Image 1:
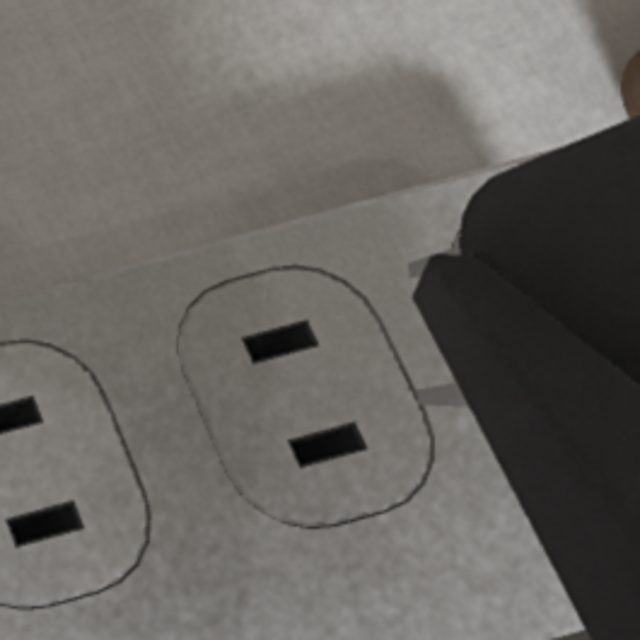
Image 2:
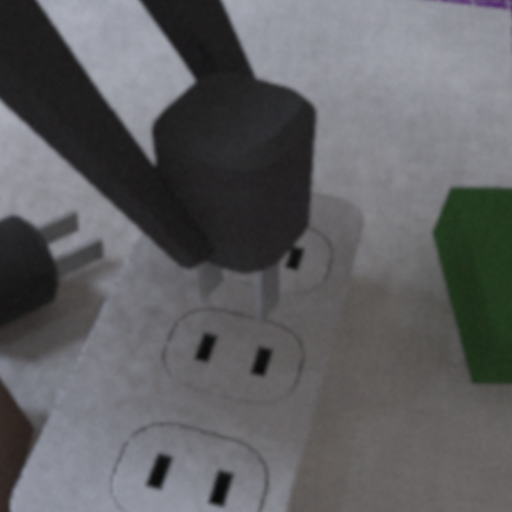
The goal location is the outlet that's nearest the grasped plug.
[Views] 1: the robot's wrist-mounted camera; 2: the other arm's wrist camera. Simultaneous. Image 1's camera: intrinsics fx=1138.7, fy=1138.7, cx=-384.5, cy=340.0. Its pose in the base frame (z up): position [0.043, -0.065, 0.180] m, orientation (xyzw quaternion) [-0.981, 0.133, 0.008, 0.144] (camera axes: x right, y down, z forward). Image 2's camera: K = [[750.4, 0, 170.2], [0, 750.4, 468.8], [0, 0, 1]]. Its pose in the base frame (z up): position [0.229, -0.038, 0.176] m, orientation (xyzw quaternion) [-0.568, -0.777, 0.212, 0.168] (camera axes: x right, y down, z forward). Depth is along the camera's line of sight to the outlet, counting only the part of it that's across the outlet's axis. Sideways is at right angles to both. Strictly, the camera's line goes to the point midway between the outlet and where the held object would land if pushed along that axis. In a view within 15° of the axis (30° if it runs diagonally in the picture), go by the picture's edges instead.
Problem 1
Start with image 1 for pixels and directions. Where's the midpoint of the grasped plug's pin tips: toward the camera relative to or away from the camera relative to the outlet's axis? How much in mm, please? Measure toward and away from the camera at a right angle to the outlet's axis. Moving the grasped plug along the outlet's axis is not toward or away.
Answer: 4 mm away
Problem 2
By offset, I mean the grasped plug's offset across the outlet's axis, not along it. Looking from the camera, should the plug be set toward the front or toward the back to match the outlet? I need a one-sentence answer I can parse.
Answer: It should be set toward the front.
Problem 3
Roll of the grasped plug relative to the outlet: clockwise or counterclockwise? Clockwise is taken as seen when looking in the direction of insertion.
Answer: Clockwise
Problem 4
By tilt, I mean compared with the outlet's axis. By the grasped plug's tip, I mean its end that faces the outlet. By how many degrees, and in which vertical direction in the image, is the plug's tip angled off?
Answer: 7° up
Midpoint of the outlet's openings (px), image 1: (303, 392)
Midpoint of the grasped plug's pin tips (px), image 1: (443, 335)
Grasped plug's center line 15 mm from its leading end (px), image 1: (563, 306)
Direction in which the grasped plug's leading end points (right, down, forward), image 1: [0.03, 0.16, 0.99]
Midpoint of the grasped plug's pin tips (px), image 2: (238, 301)
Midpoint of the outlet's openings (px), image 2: (233, 354)
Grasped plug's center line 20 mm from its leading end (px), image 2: (236, 216)
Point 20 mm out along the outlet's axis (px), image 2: (243, 288)
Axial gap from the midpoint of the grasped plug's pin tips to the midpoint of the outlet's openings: 20 mm
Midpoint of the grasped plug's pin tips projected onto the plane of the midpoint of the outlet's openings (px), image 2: (229, 366)
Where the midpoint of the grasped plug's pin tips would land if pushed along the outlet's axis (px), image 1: (332, 384)
